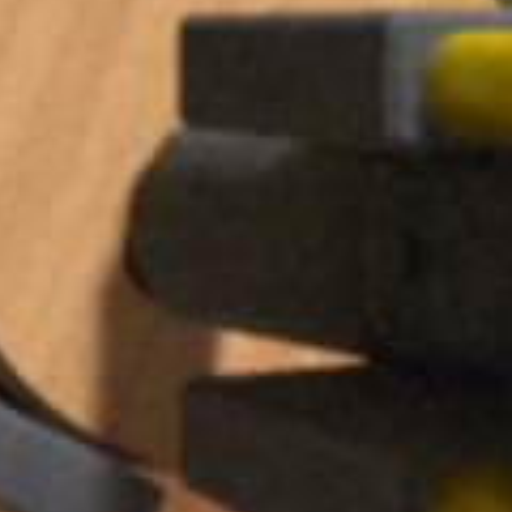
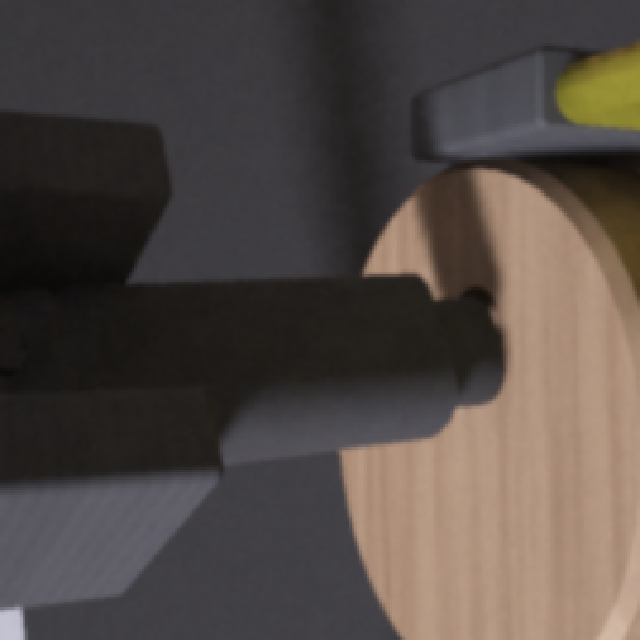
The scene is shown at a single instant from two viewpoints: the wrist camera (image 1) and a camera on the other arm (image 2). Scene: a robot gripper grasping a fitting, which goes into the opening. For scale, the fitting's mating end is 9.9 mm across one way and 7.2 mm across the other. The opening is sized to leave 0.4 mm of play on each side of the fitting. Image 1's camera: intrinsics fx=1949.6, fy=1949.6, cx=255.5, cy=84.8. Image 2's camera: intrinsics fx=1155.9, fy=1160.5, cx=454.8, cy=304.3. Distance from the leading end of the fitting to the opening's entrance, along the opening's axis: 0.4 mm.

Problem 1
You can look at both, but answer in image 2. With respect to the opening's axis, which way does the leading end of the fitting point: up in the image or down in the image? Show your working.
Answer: Leading end at (479, 350)
30 mm back along its center line: (149, 377)
If it were straight, that would be at (154, 356)
The difference has a component of 20.6 px down in the image
At about 13.24 px/mm, that's 20.6 / 13.24 = 1.6 mm
Its back end leans asin(1.6 / 30) = 3° that way, so its leading end points up in the image
So: up

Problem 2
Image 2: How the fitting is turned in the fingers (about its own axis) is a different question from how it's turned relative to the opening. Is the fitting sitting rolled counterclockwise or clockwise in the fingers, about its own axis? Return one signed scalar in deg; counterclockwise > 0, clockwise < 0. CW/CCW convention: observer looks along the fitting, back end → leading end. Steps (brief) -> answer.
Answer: Across its leading end, its midline runs from (465, 304) to (494, 398)
Square in the fingers, that would run from (464, 305) to (495, 397)
So it's rolled about 2° clockwise
So: -2

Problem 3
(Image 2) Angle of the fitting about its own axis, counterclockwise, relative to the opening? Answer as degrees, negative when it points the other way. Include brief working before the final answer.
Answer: Across its leading end, its midline runs from (465, 304) to (494, 398)
Matched to the opening, that would run from (476, 298) to (483, 402)
So it's rolled about 25° counterclockwise
So: 25

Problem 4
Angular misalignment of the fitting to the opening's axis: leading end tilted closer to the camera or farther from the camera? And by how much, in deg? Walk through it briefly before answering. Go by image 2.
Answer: Leading end at (479, 350)
30 mm back along its center line: (149, 377)
If it were straight, that would be at (154, 356)
The difference has a component of 6.2 px farther from the camera
At about 4.49 px/mm, that's 6.2 / 4.49 = 1.4 mm
Its back end leans asin(1.4 / 30) = 3° that way, so its leading end points closer to the camera
So: 3 deg closer

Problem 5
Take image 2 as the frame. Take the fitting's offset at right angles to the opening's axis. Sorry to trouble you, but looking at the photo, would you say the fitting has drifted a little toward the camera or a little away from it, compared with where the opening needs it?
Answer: toward

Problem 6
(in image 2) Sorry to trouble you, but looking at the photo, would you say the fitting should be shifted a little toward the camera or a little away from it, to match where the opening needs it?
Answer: away
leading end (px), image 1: (171, 219)
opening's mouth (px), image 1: (179, 232)
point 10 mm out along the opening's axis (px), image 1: (234, 244)
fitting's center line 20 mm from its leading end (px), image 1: (305, 233)
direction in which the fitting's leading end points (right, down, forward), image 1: [-0.47, 0.01, 0.88]
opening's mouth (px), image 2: (475, 344)
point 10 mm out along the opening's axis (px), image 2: (380, 345)
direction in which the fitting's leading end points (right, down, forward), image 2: [0.85, -0.05, 0.52]
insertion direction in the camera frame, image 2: [0.83, 0.01, 0.56]
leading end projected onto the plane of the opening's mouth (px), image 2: (483, 350)
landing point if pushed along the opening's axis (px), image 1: (168, 218)

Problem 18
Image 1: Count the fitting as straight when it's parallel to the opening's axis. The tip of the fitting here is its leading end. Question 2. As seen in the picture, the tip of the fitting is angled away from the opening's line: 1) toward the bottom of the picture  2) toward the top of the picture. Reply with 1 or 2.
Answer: 1

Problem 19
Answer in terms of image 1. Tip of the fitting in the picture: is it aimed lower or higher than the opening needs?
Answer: lower

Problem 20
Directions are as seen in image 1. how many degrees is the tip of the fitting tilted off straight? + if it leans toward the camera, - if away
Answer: +3°

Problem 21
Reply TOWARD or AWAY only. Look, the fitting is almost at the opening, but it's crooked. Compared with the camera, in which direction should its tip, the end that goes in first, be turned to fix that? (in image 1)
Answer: AWAY
